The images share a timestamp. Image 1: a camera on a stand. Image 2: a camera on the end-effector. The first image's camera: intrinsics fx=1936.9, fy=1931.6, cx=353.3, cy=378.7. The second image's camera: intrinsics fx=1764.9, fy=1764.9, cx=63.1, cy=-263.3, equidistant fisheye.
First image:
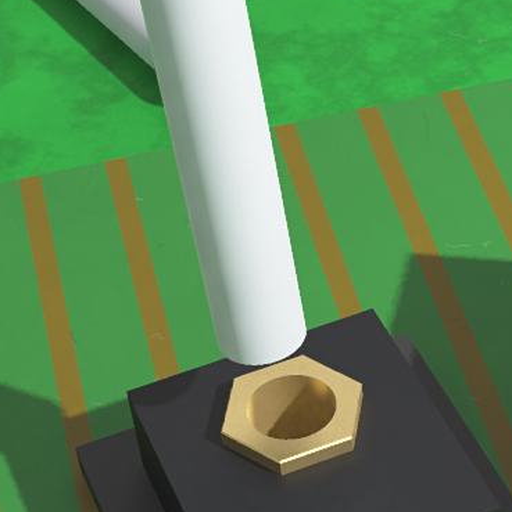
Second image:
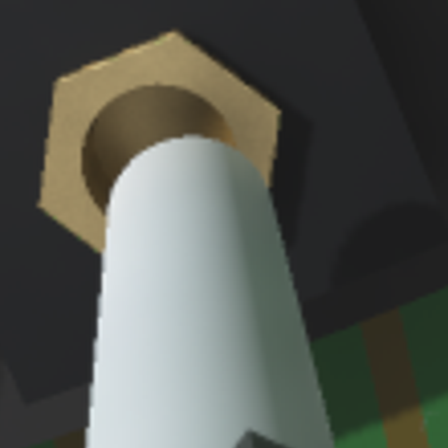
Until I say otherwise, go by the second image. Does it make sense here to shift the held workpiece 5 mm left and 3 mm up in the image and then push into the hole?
Not yet. Tilt the held workpiece's tail end 3° left and 3° up in the image, pivoting on its tip. Then make that move, and guide it straight in.
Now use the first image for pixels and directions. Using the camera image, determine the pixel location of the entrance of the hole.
[291, 406]
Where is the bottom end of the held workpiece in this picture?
[261, 335]
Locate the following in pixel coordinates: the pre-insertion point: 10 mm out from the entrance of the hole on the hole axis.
[287, 378]
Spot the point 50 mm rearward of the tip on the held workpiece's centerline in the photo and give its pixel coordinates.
[227, 170]
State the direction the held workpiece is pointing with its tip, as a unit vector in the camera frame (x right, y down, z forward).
[0.12, 0.74, 0.66]
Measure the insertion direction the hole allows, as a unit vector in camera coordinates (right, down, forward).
[0.07, 0.71, 0.70]
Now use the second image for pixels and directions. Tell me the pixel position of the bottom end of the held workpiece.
[190, 216]
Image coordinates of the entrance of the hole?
[159, 161]
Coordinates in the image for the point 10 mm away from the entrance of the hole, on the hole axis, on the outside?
[155, 174]
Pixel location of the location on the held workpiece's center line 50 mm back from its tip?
[200, 340]
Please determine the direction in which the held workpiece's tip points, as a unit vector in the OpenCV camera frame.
[0.05, 0.00, 1.00]
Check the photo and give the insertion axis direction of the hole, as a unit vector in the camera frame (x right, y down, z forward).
[0.10, 0.05, 0.99]
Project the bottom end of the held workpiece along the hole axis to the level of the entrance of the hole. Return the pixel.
[195, 183]
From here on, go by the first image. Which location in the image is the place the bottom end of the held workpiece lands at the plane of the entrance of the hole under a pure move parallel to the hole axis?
[271, 398]
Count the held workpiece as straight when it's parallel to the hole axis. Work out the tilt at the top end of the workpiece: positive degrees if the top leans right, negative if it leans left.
-3°
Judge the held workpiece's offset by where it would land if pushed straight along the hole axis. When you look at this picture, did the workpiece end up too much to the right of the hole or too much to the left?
left
